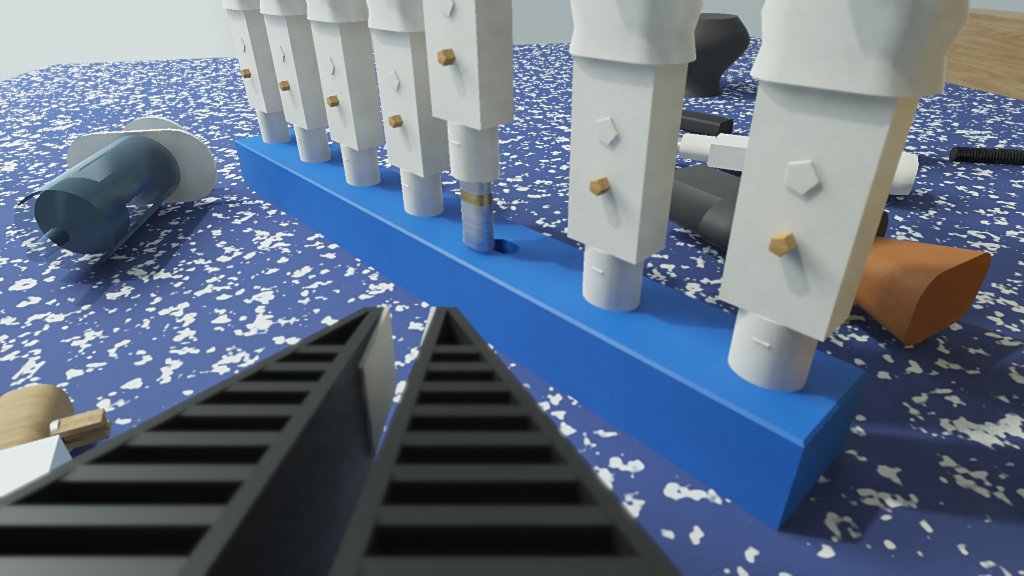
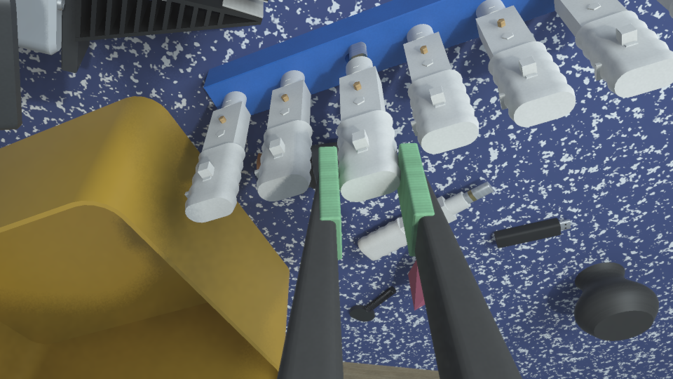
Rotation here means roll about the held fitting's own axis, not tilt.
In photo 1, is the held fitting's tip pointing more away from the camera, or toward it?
Away
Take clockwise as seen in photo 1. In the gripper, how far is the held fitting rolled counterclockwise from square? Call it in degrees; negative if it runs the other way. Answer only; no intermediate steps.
19
